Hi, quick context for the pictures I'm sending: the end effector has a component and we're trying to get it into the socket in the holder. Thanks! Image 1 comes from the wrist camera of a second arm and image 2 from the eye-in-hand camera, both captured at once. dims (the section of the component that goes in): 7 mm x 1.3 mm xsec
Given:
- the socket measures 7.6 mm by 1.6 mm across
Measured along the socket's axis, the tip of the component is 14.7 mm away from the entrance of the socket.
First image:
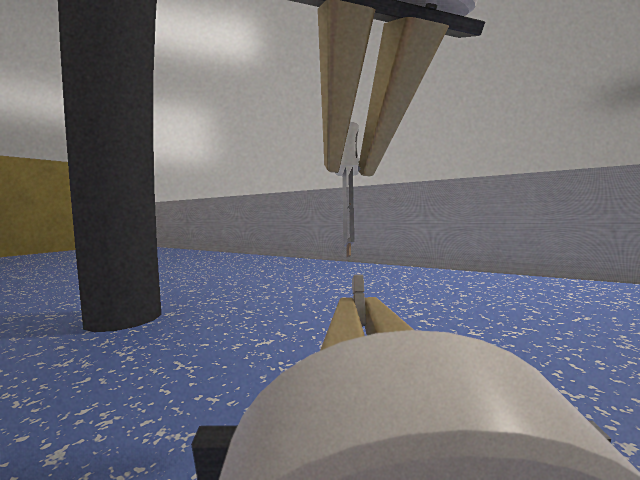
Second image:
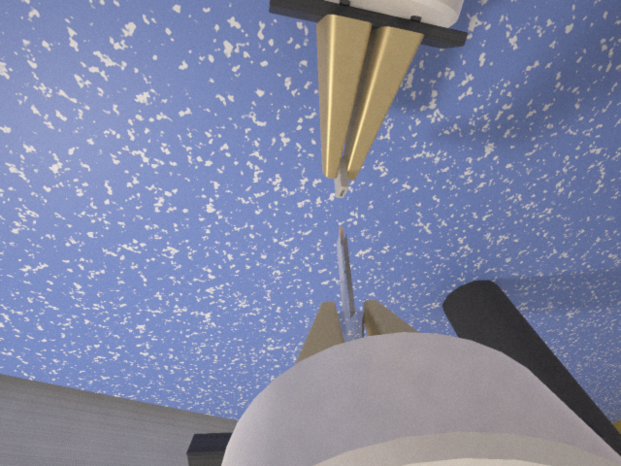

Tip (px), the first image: (349, 256)
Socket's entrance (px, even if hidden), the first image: (357, 276)
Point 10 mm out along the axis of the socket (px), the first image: (356, 257)
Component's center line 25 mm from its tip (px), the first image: (348, 214)
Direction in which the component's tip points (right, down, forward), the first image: [0.00, 0.97, -0.25]
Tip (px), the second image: (340, 228)
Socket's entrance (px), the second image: (342, 192)
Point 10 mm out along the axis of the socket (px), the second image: (343, 207)
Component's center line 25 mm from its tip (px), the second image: (344, 266)
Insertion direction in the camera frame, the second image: [-0.04, -0.88, 0.48]
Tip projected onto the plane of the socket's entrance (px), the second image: (338, 208)
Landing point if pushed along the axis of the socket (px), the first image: (350, 282)
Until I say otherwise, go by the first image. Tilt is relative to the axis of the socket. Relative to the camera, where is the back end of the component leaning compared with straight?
Toward the camera
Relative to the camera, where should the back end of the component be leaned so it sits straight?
Away from the camera
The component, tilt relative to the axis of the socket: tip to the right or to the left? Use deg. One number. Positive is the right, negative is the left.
-1
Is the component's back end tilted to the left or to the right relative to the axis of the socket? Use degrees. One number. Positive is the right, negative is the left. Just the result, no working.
1
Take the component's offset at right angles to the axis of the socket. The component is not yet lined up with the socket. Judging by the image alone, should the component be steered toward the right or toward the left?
Toward the right
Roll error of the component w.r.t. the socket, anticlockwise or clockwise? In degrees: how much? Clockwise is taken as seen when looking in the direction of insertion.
Unclear from this view: probably between 7° clockwise and 21° anticlockwise. A closer look or another angle would help.
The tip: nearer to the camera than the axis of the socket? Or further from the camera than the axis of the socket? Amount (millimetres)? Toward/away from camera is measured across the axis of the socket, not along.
Further, 15.6 mm
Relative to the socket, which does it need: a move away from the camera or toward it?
toward
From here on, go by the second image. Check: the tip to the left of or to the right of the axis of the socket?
Left
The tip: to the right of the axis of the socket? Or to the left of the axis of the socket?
Left
